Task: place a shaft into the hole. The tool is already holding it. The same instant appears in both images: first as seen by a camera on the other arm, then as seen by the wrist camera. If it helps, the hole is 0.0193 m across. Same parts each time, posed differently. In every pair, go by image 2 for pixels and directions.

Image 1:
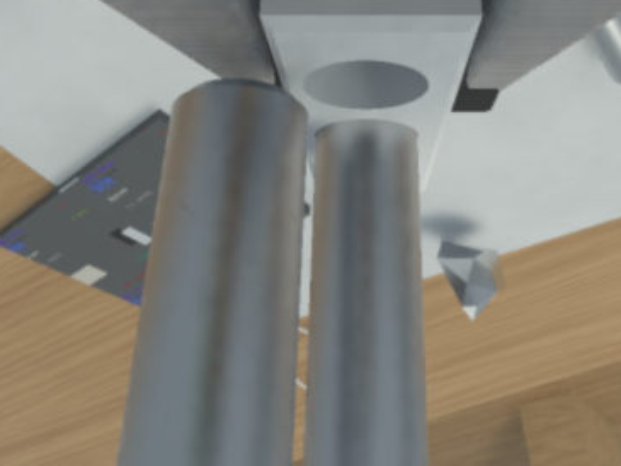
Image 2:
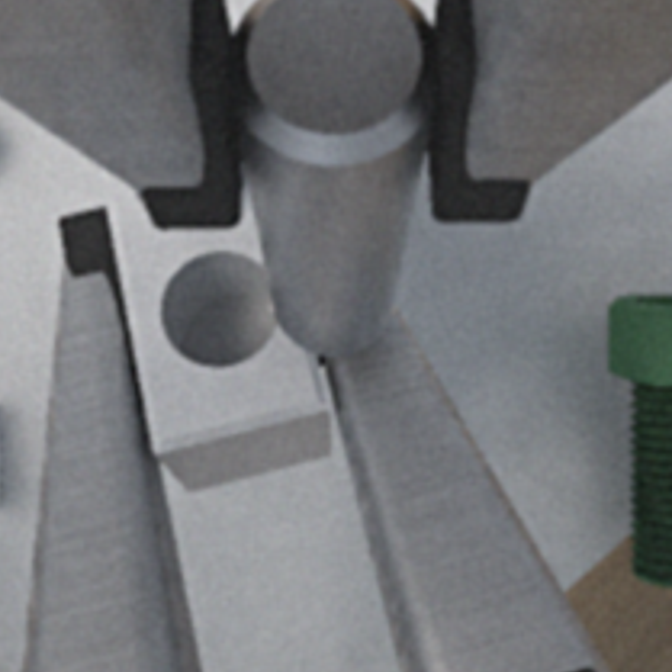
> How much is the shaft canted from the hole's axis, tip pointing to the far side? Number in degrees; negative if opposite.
3
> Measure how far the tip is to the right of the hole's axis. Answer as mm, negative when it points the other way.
17.9
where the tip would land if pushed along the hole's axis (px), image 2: [332, 305]

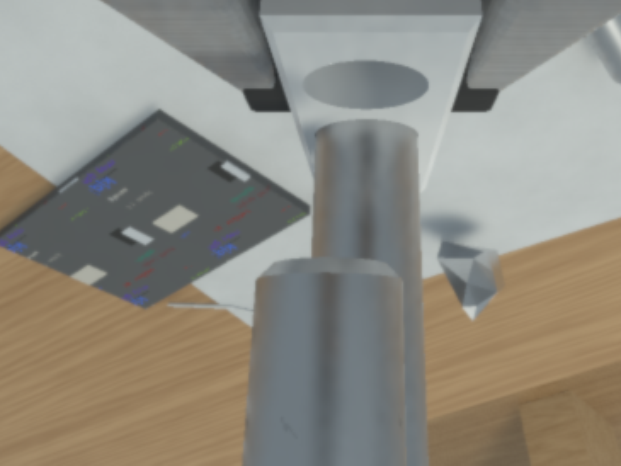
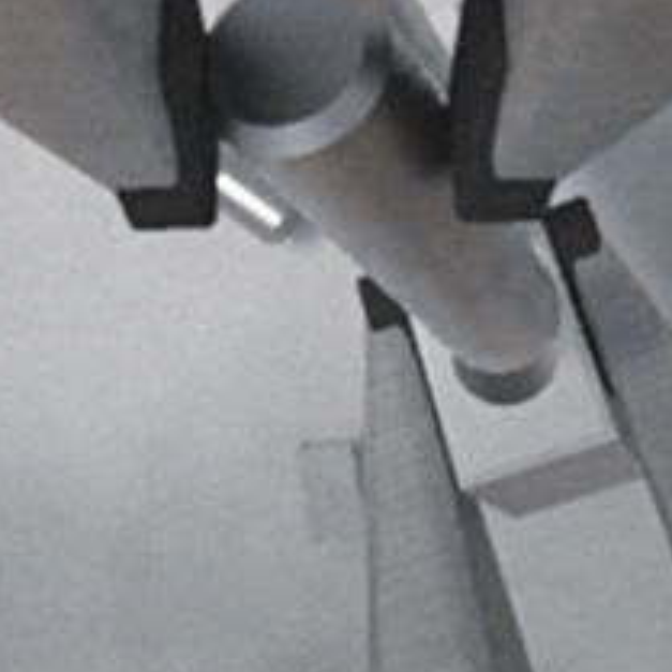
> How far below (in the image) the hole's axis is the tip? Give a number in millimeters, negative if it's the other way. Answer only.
0.8
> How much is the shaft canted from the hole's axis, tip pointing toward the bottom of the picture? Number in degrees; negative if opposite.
0
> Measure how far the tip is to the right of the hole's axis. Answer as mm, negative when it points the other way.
5.0
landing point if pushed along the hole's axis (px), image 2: [533, 352]

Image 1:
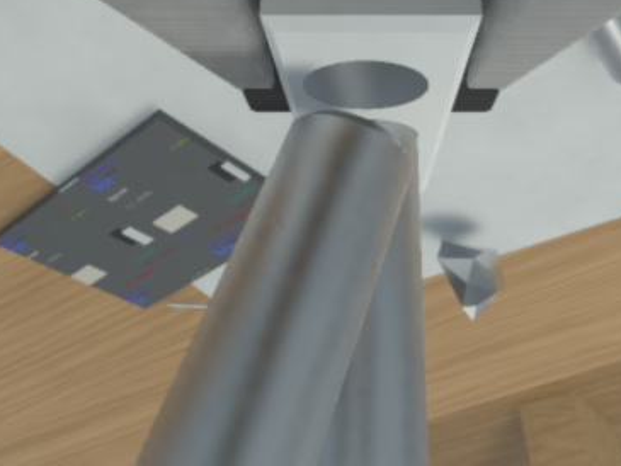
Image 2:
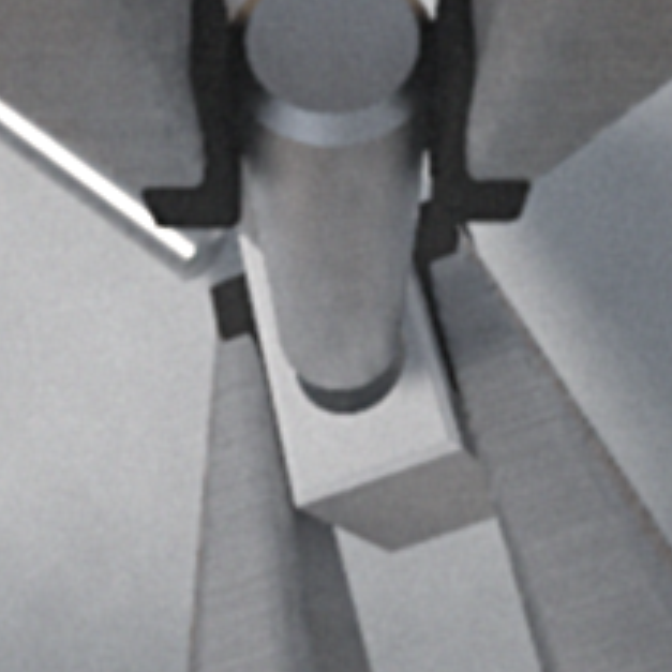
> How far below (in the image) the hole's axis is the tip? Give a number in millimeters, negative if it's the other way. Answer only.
-1.3
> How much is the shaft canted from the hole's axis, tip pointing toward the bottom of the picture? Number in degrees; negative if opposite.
-3
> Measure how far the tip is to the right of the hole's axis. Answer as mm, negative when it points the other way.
1.2
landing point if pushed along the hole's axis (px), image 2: [356, 346]

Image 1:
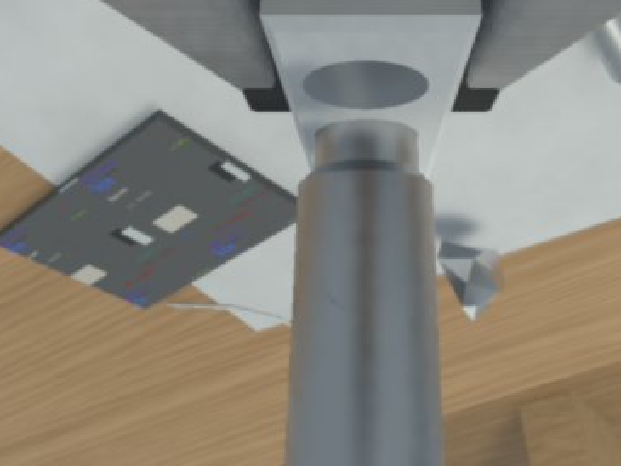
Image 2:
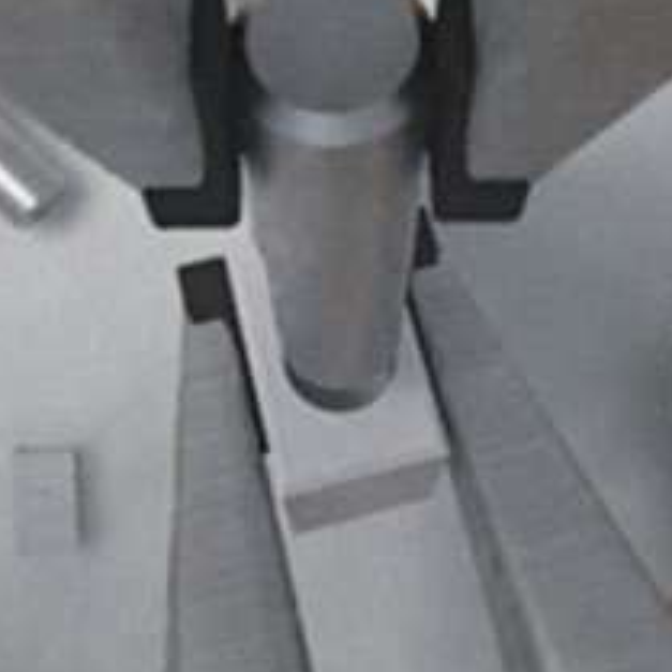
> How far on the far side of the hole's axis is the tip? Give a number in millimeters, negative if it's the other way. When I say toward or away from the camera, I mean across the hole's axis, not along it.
0.0
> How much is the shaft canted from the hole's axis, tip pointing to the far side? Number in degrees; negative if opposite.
0
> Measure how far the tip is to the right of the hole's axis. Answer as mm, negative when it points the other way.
0.0
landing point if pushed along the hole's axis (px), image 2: [339, 354]
